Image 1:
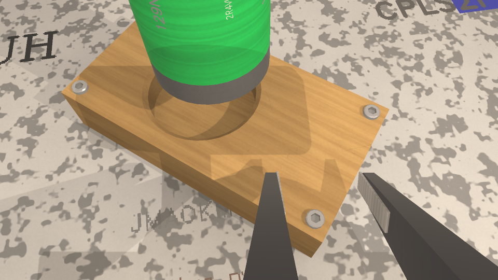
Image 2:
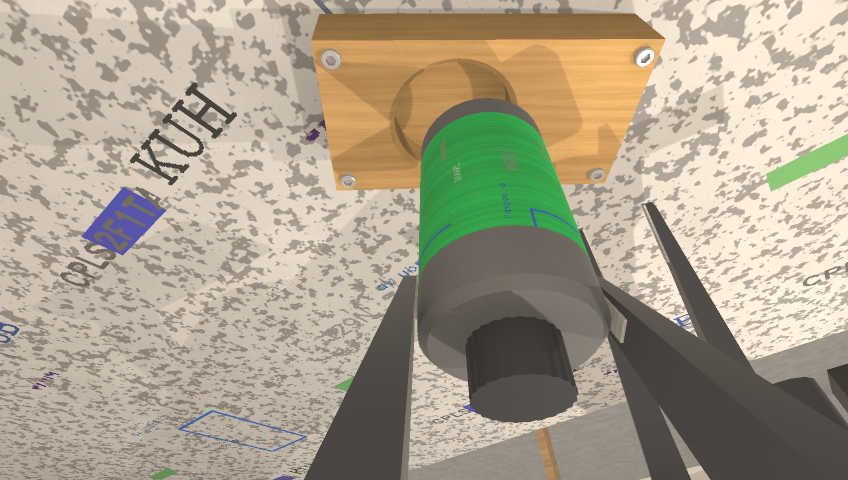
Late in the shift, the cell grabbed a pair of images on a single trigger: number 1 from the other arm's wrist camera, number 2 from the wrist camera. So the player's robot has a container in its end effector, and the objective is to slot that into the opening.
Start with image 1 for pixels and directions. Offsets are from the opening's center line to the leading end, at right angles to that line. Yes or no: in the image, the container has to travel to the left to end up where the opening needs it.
Yes
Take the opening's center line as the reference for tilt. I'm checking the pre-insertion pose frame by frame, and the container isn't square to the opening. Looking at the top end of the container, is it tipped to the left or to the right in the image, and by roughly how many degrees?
To the left, about 2°
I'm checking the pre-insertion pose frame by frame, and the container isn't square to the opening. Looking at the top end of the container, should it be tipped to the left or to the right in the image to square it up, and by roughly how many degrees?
To the right, about 2°
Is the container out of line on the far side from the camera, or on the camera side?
On the camera side, 4.3 mm.
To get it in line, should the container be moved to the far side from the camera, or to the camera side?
To the far side from the camera, 4.3 mm.
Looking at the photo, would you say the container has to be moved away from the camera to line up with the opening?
Yes
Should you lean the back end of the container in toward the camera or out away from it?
toward
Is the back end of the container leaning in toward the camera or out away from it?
away
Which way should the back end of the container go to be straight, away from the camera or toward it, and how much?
Toward the camera, 5 degrees.
